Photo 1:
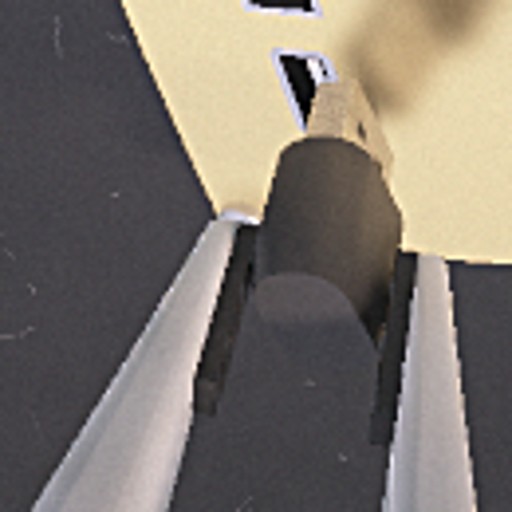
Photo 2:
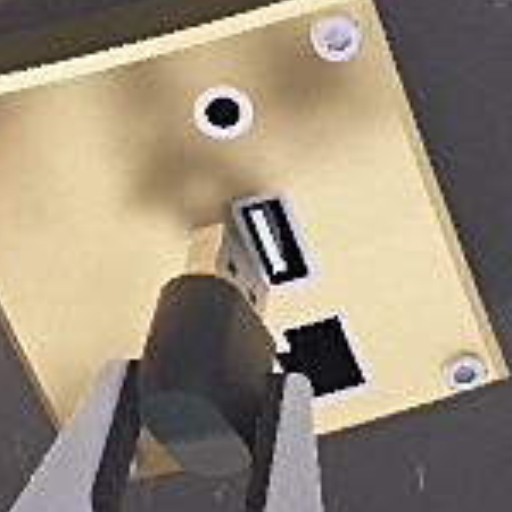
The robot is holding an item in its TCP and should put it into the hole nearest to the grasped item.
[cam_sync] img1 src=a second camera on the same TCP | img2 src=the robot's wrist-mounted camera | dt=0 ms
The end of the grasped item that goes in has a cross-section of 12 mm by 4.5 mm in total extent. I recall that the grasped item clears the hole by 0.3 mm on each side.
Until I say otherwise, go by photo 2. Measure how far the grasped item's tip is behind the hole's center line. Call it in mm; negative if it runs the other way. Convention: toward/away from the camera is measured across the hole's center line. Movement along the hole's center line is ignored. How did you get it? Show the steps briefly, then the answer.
Photo 2: tip at (231, 259), hole at (275, 242)
Photo 1: tip at (356, 120), hole at (314, 95)
Let g be the gap along the axis, d the offset away from photo 2's camera, and s the offset to the right in photo 2
s ≈ -5.6 mm
In photo 2 it looks 1.7 mm out along the axis: 0.48 g + 0.88 d + 0.03 s = 1.7
In photo 1 it looks 0.7 mm out along the axis: 0.79 g - 0.59 d + 0.18 s = 0.7
Solving: g = 2.7 mm, d = 0.7 mm
=> 0.7
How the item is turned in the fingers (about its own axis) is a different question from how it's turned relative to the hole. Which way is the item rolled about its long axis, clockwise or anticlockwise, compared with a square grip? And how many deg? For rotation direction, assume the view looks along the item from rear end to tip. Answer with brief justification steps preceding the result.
Across its tip, its midline runs from (215, 264) to (247, 255)
Square in the fingers, that would run from (213, 258) to (250, 261)
So it's rolled about 25° anticlockwise
=> Anticlockwise, 25°
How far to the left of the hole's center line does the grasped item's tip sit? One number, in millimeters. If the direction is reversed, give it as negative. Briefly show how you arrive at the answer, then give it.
Tip at (231, 259), hole at (275, 242)
Gap along the axis ≈ 2.7 mm
Pushed straight in, it lands at (230, 249)
Its miss has a component of 45.2 px to the left
Scale that way ≈ 8.11 px/mm
Offset = 45.2 / 8.11 = 5.6 mm
=> 5.6
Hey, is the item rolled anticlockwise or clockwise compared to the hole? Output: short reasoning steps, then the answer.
Across its tip, its midline runs from (215, 264) to (247, 255)
Matched to the hole, that would run from (214, 262) to (249, 257)
So it's rolled about 8° anticlockwise
=> Anticlockwise
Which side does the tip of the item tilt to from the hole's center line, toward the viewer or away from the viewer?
Toward
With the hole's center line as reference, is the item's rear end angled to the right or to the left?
Left
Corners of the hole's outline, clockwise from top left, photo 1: (277, 53), (321, 58), (350, 134), (307, 129)
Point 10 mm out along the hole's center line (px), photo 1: (283, 158)
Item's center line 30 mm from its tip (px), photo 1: (316, 313)
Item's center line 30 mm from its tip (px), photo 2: (196, 425)
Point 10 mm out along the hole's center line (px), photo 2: (281, 279)
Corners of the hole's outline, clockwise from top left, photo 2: (239, 207), (278, 196), (311, 275), (272, 286)
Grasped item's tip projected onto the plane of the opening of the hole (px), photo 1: (363, 103)
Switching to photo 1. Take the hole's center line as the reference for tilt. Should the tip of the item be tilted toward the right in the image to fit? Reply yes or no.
yes
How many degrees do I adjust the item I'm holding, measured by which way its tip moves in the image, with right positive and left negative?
7°
